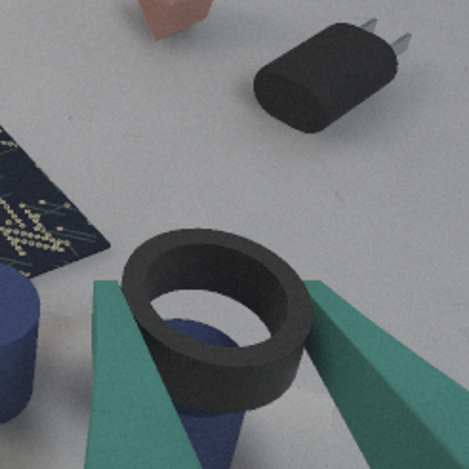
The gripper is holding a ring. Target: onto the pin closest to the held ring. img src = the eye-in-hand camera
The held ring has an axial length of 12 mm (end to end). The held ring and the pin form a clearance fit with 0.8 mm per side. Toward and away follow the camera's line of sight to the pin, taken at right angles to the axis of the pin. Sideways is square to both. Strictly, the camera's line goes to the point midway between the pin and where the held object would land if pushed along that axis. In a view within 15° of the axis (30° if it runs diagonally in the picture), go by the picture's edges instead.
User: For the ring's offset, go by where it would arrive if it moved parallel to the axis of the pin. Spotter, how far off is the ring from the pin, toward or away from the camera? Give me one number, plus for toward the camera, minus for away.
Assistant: -1 mm

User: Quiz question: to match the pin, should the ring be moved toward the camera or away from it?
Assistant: Toward it

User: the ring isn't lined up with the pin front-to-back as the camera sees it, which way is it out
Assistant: back, away from the camera

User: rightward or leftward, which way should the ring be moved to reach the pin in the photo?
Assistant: leftward

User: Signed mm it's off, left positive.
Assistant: -2 mm

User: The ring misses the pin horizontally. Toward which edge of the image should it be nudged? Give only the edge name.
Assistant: left
